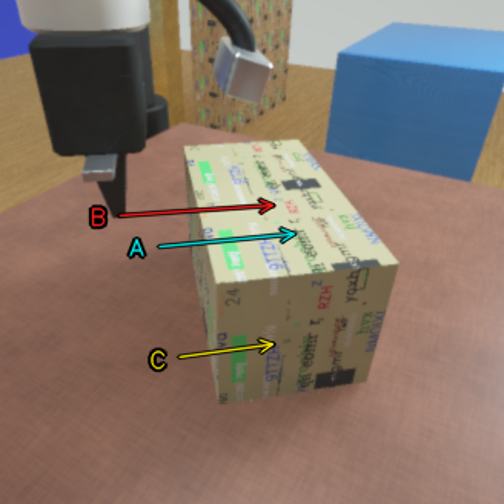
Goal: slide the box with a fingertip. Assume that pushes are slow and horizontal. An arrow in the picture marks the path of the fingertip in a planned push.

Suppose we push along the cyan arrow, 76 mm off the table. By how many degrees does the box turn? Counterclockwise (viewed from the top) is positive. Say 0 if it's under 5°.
27
